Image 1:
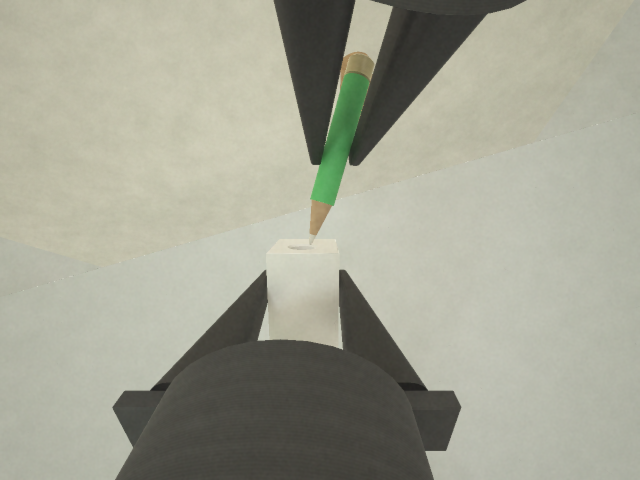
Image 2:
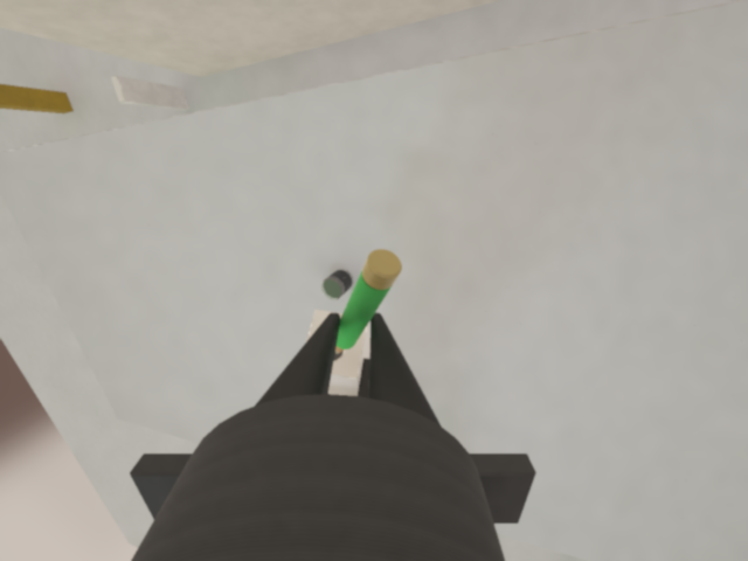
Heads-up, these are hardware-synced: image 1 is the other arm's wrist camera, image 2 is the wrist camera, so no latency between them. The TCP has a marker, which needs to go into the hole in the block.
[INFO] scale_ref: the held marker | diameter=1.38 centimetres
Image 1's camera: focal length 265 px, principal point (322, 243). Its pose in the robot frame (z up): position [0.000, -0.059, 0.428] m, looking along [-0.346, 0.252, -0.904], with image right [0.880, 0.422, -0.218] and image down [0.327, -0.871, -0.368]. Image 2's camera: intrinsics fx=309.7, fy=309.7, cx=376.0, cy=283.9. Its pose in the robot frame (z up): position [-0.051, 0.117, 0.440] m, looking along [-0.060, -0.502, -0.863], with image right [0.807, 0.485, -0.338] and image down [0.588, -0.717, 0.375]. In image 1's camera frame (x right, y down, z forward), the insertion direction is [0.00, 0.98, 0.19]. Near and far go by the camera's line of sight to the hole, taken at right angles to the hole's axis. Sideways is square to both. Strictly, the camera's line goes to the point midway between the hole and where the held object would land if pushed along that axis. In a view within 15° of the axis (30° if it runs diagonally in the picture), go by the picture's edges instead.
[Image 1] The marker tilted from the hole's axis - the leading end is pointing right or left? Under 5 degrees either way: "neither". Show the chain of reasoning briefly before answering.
Leading end at (310, 244)
50 mm back along its center line: (334, 156)
If it were straight, that would be at (309, 152)
The difference has a component of 25.9 px right
At about 1.86 px/mm, that's 25.9 / 1.86 = 13.9 mm
Its tail end leans asin(13.9 / 50) = 16° that way, so its leading end points left
Answer: left
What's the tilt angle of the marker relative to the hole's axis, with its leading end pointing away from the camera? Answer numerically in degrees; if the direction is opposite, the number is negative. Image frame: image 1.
-2
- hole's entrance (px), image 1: (302, 246)
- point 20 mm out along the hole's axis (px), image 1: (302, 211)
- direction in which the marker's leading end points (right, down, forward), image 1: [-0.28, 0.95, 0.12]
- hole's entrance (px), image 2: (331, 349)
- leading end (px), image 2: (337, 352)
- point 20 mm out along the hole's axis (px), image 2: (327, 337)
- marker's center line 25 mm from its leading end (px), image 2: (345, 337)
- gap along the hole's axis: 1.5 mm
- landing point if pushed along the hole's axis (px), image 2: (337, 353)
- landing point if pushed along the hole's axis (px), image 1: (310, 247)
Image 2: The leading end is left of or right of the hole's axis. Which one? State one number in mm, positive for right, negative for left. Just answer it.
2.6
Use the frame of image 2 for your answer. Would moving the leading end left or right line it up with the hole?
left
